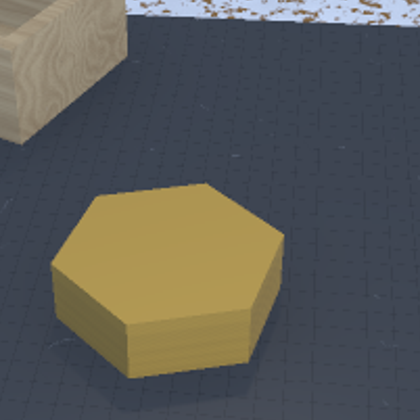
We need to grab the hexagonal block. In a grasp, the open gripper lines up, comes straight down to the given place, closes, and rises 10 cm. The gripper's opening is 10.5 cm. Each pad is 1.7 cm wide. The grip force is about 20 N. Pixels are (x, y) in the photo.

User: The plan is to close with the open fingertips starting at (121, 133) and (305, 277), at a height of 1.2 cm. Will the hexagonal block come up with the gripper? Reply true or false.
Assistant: false
